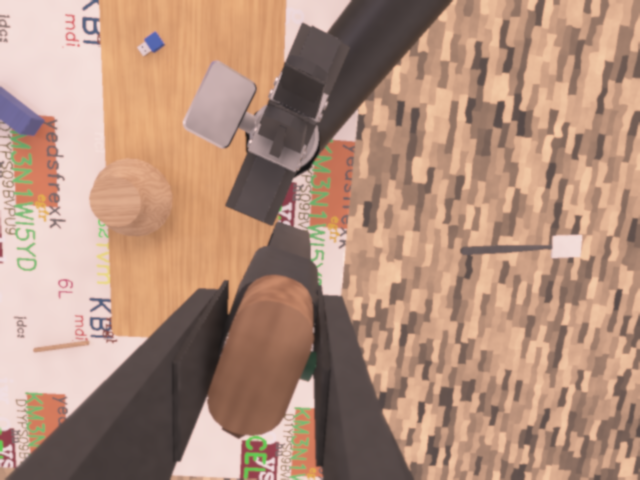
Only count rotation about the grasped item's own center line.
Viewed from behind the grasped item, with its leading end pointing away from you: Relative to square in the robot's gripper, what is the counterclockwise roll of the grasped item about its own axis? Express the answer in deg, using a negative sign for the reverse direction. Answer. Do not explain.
-17
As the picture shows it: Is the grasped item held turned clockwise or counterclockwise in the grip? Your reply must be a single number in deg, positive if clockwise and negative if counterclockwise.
17
